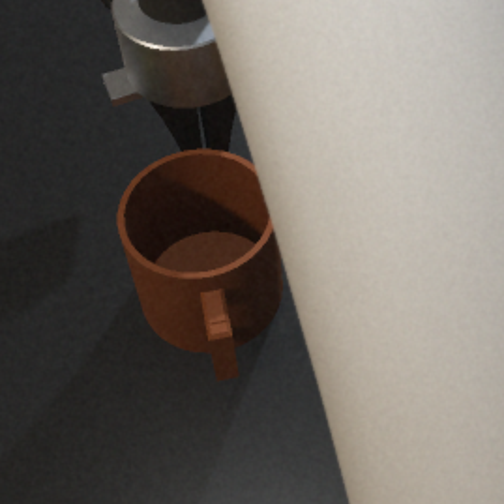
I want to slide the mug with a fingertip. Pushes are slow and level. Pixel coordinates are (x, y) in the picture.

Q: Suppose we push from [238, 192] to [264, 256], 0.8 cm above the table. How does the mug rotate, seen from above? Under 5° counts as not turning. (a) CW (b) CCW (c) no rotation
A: a
